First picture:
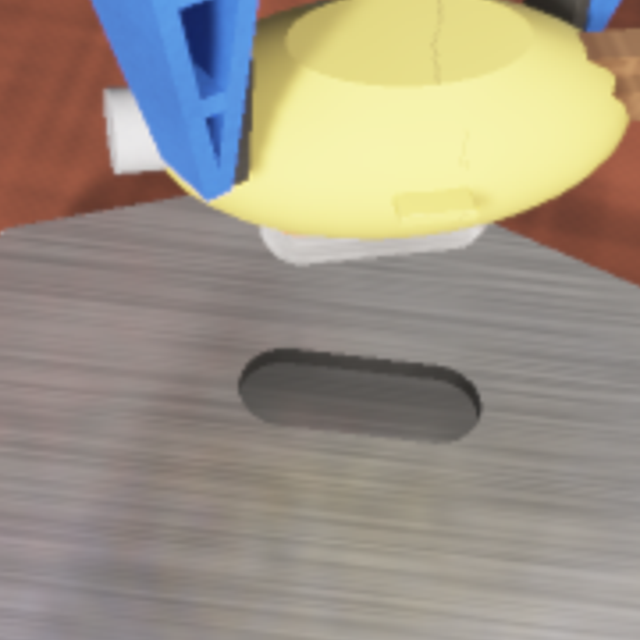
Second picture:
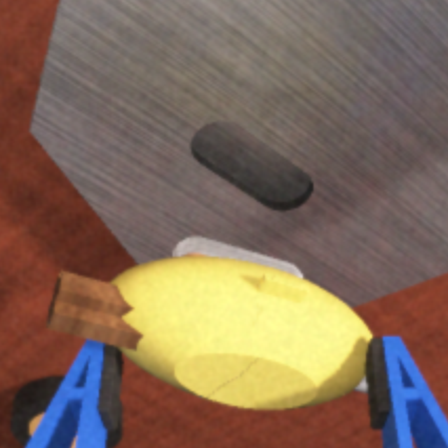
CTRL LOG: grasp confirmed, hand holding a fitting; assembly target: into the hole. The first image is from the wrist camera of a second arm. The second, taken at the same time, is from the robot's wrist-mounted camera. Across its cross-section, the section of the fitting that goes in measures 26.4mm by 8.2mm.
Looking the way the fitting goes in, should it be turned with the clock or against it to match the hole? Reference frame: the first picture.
With it
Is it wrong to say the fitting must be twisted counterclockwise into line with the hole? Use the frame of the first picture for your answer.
Yes
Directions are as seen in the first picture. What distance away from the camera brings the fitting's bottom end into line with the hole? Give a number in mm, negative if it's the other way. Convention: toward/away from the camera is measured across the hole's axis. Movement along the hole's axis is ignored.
-8.2
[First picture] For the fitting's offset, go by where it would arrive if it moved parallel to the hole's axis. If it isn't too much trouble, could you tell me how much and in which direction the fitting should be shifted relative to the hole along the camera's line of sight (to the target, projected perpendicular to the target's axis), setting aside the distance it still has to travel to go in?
8.2 mm toward the camera
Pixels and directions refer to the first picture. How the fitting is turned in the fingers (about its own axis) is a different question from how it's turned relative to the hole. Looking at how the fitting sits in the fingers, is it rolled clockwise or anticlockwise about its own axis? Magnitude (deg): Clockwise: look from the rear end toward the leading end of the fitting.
24.4° clockwise
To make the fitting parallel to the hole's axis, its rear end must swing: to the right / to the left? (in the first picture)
Left
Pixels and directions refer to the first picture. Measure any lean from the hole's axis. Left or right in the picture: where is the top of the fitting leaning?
Right
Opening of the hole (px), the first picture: (360, 395)
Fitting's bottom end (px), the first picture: (373, 230)
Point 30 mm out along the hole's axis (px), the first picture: (383, 229)
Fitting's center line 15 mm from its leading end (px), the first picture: (392, 134)
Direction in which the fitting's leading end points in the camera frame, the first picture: [-0.10, 0.53, 0.84]
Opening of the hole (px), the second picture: (253, 168)
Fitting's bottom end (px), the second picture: (238, 264)
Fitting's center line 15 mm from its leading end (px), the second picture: (243, 323)
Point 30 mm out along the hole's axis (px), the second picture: (271, 274)
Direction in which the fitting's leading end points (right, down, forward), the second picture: [-0.06, -0.70, 0.71]
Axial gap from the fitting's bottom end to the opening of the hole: 20.7 mm
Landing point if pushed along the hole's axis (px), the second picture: (230, 194)
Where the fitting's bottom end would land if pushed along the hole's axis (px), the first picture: (358, 342)
